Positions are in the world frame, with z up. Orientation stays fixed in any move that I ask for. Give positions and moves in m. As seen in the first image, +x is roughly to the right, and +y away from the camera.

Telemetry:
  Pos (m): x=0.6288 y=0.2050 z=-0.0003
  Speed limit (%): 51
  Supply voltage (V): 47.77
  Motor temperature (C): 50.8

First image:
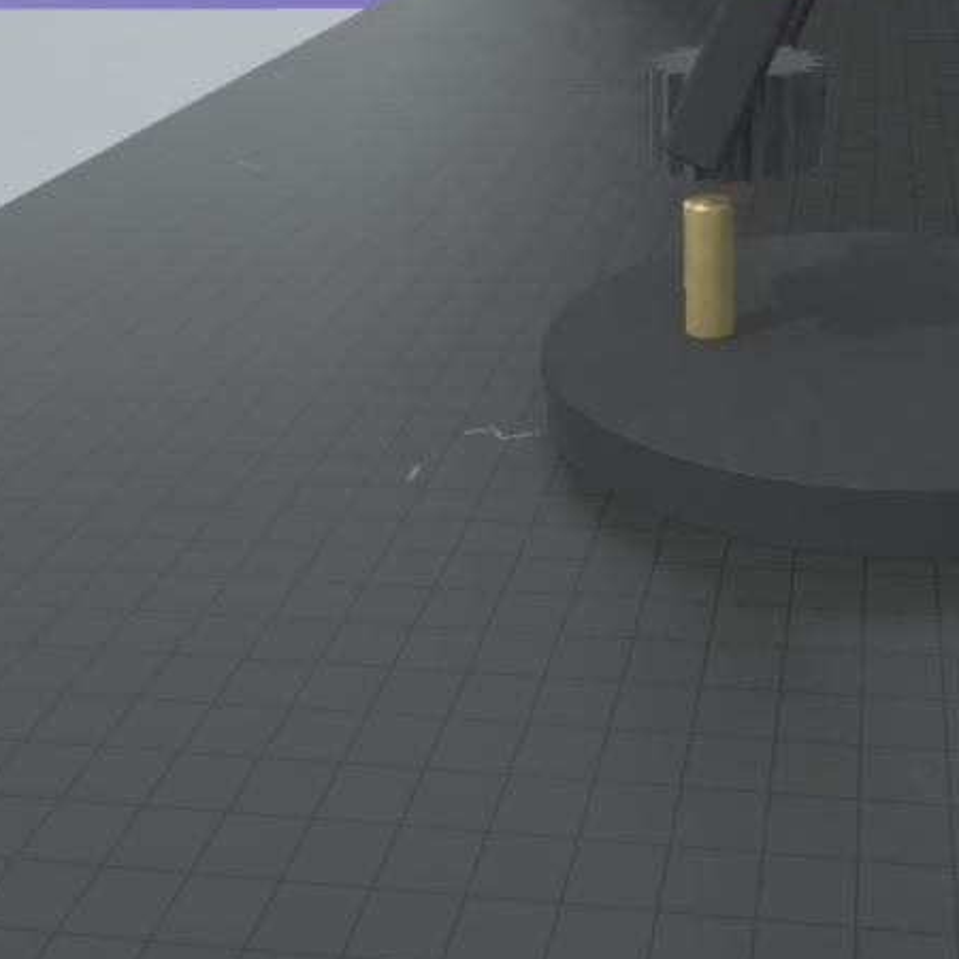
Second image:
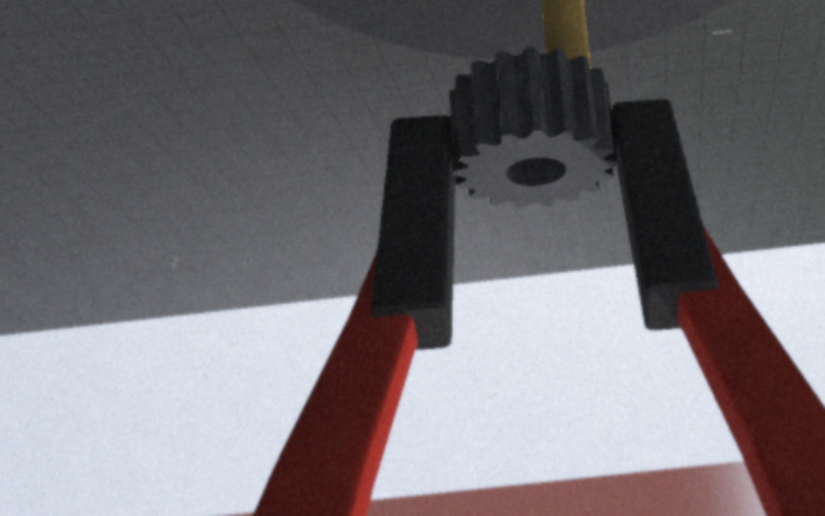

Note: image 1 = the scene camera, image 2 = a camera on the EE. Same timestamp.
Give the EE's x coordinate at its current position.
0.6288 m

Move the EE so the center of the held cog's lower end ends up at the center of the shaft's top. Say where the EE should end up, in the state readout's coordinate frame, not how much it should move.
x=0.6248 y=0.1991 z=-0.0044

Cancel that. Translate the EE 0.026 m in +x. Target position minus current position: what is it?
x=0.0260 y=0.0000 z=0.0000
